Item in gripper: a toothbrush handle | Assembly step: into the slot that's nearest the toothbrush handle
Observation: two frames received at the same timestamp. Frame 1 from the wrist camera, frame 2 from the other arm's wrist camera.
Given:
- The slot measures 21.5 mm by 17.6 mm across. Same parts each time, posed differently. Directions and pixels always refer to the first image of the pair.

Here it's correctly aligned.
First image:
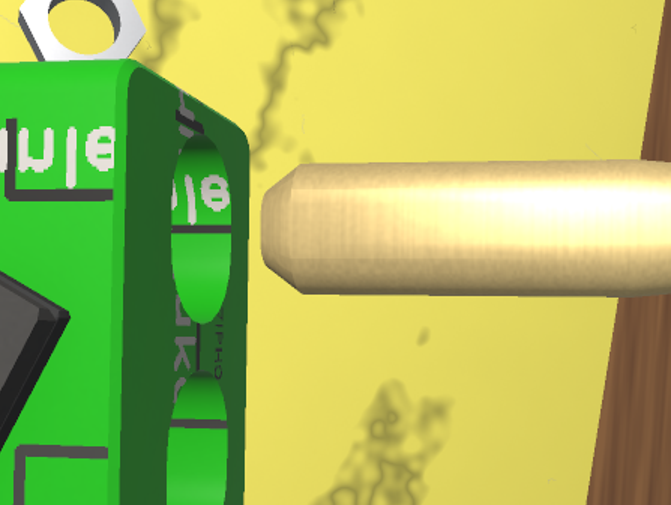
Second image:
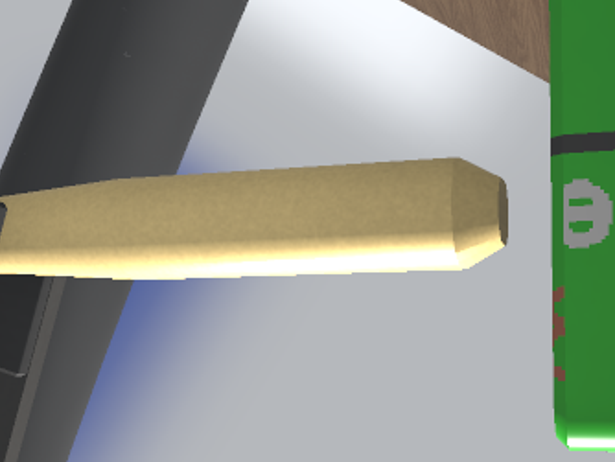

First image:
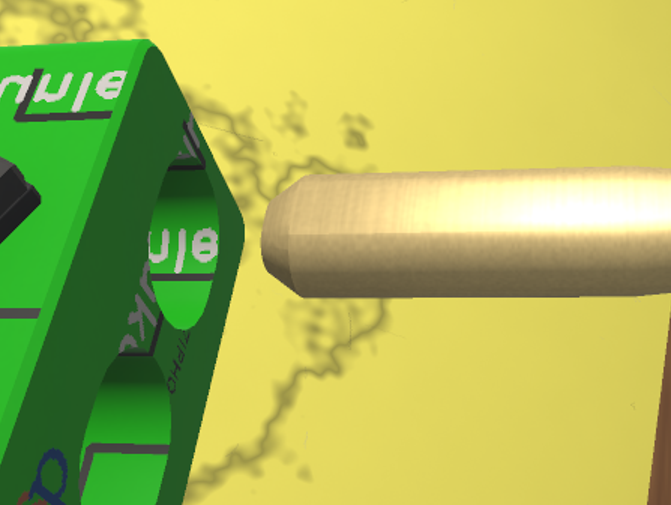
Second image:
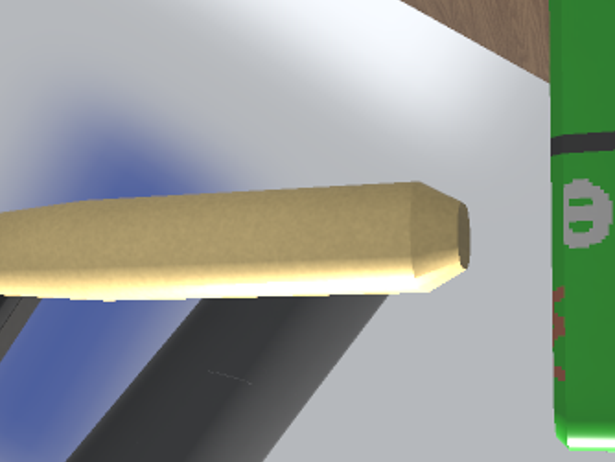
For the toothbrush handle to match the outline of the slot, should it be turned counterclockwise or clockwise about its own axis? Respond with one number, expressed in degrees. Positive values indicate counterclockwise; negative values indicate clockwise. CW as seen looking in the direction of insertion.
0
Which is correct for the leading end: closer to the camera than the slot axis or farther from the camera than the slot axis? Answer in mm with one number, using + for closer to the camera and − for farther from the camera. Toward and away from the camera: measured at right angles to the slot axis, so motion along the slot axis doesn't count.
3
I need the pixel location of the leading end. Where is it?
(272, 236)
